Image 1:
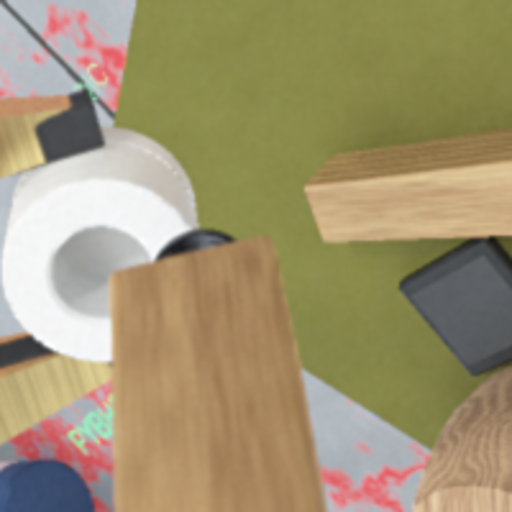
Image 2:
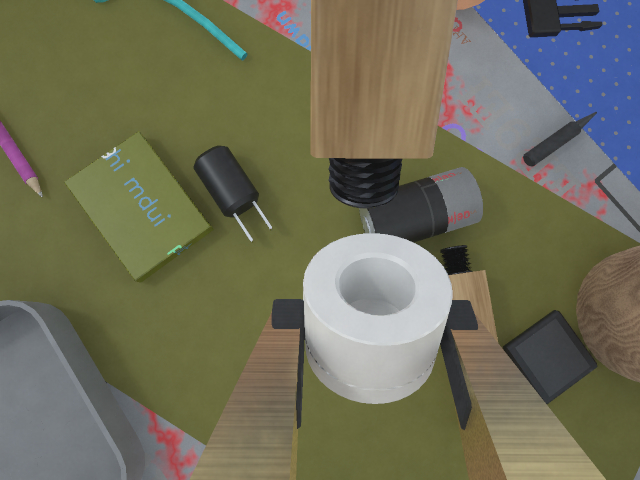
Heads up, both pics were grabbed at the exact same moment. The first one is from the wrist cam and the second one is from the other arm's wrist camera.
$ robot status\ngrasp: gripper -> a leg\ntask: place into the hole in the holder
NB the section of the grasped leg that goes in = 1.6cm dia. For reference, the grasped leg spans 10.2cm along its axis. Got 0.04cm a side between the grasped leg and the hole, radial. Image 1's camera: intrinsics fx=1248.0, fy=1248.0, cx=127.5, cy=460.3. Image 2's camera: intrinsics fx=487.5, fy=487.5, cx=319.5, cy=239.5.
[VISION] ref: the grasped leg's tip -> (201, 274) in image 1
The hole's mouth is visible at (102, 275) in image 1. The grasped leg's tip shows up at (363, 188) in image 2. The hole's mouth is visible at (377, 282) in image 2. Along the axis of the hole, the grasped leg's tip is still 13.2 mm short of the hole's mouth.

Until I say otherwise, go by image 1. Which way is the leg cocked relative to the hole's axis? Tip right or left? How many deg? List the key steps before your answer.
Tip at (201, 274)
50 mm back along its center line: (223, 469)
If it were straight, that would be at (223, 469)
The difference has a component of 0.0 px left
At about 8.52 px/mm, that's 0.0 / 8.52 = 0.0 mm
Its rear end leans asin(0.0 / 50) = 0° that way
Answer: 0°
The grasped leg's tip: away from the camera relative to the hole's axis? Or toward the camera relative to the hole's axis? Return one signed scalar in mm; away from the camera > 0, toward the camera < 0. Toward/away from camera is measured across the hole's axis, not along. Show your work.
Image 1: tip at (201, 274), hole at (102, 275)
Image 2: tip at (363, 188), hole at (377, 282)
Let g be the gap along the axis, d the offset away from image 1's camera, and s the offset to the right in image 1
s ≈ 15.4 mm
In image 1 it looks -0.7 mm out along the axis: 0.46 g + 0.89 d - 0.07 s = -0.7
In image 2 it looks 20.5 mm out along the axis: 0.67 g - 0.03 d + 0.74 s = 20.5
Solving: g = 13.3 mm, d = -6.4 mm
Answer: -6.4
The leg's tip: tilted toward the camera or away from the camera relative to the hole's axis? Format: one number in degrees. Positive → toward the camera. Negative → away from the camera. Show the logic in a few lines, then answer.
If it were straight, the leg would be seen about 27° from end-on
It's seen about 27° from end-on
Its rear end leans 27 - 27 = 0°
Answer: 0
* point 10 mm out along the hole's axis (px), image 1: (101, 305)
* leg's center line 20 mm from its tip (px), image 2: (369, 106)
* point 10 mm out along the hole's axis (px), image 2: (381, 249)
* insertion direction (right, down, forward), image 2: [0.00, 0.73, 0.68]
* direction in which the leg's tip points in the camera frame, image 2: [0.00, 0.73, 0.68]
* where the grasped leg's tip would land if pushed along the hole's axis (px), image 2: (360, 231)
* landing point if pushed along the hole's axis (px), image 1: (197, 236)
